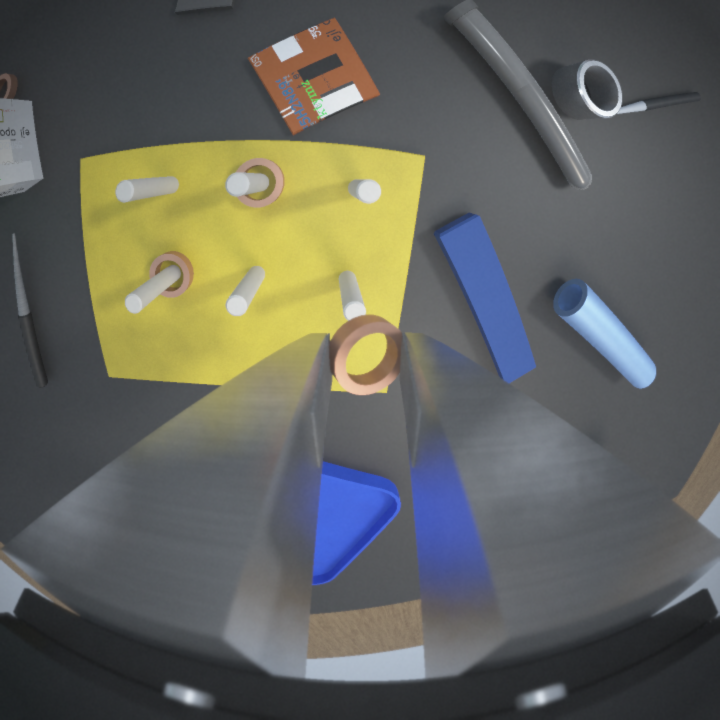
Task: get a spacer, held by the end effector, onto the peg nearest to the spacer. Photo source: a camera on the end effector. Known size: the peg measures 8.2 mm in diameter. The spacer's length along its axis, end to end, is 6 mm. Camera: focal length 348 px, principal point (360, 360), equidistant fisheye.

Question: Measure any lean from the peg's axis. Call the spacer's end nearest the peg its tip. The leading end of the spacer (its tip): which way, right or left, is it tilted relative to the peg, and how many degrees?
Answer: Left, 19°
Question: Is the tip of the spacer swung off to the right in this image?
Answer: No.
